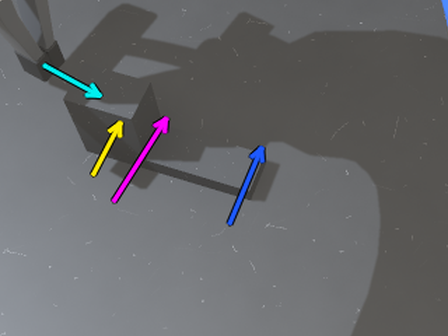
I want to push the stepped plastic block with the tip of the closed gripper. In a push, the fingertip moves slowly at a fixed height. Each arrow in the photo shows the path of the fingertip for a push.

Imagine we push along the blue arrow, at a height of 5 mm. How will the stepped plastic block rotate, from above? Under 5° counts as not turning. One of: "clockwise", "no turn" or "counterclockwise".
counterclockwise

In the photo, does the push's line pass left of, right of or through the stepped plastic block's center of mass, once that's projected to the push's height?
Right of it

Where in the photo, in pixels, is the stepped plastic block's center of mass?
[139, 129]

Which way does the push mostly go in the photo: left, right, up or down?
up

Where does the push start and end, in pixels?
From [229, 223] to [261, 148]
